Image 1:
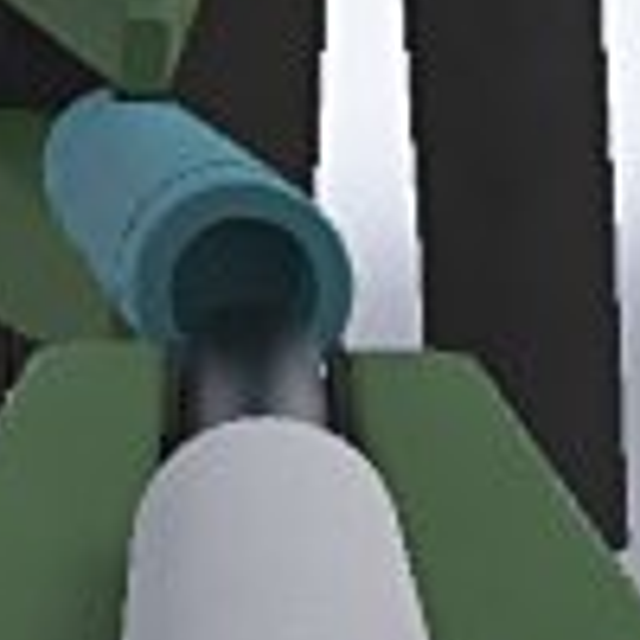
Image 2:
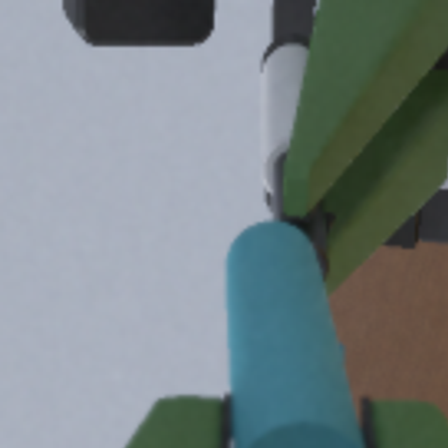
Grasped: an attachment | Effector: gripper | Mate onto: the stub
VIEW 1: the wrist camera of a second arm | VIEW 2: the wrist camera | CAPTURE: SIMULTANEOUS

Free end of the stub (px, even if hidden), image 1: (251, 367)
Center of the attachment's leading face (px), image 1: (243, 291)
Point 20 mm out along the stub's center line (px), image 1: (246, 309)
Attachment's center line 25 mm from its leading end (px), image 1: (195, 242)
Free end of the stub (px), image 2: (300, 268)
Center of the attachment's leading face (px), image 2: (271, 265)
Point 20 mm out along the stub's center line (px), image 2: (303, 326)
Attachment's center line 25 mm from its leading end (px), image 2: (278, 318)
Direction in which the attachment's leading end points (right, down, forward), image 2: [-0.03, -0.43, 0.90]
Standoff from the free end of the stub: 0.8 mm
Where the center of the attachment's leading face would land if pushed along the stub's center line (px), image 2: (271, 263)
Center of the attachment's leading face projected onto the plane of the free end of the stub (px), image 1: (244, 294)
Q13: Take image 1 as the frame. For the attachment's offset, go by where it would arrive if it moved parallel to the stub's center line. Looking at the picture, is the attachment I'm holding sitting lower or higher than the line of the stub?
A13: higher
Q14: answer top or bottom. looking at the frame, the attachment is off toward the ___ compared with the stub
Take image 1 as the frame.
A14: top
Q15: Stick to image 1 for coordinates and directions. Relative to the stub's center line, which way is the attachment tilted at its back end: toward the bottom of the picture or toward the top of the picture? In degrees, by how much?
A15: Down, 2 degrees
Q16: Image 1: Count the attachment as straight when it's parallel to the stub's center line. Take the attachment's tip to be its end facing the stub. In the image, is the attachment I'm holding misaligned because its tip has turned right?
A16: Yes
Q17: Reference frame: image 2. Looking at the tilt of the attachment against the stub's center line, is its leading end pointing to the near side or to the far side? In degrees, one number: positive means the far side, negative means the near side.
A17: 6
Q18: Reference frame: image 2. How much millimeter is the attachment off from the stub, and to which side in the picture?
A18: 4.1 mm to the left
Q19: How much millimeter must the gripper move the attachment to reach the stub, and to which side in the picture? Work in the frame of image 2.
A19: 4.1 mm to the right
